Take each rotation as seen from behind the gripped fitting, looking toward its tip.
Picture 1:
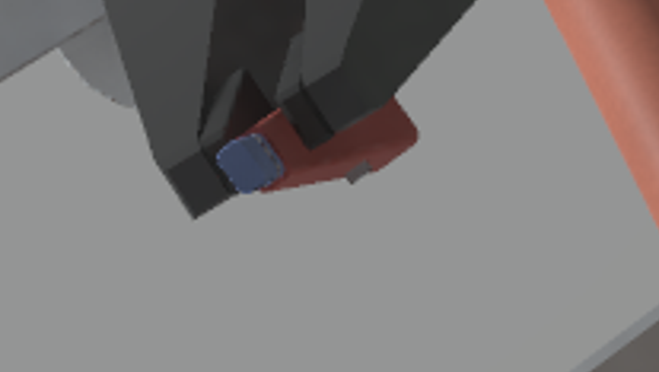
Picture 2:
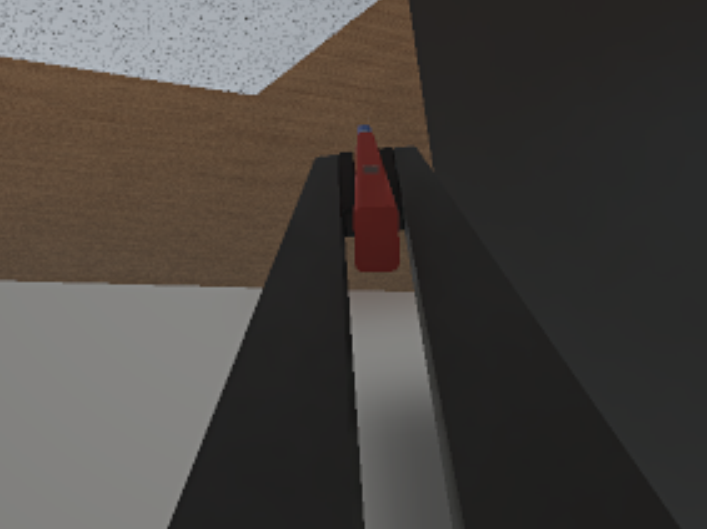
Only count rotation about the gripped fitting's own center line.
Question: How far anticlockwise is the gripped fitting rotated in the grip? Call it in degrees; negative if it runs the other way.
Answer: -5
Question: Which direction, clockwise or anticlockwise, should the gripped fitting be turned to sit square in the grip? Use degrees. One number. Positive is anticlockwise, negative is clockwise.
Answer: 5
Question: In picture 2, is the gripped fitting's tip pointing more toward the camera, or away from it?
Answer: Away
